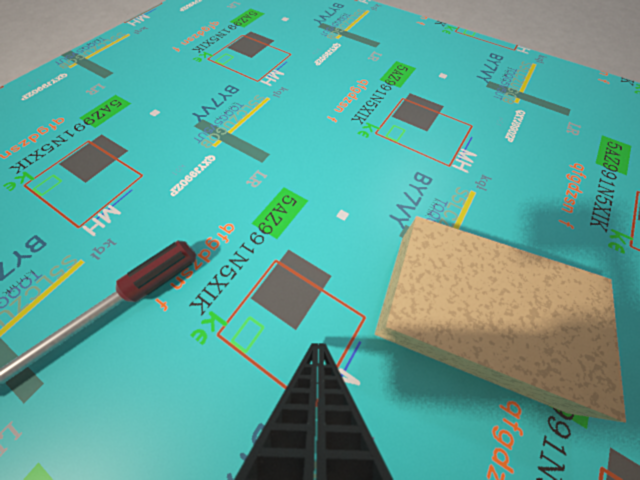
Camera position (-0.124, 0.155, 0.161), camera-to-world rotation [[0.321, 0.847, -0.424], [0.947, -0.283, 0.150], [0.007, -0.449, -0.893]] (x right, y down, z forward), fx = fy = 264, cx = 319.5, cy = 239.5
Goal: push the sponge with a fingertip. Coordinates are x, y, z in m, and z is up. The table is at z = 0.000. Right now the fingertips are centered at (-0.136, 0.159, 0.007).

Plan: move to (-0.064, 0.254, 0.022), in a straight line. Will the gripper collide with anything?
No
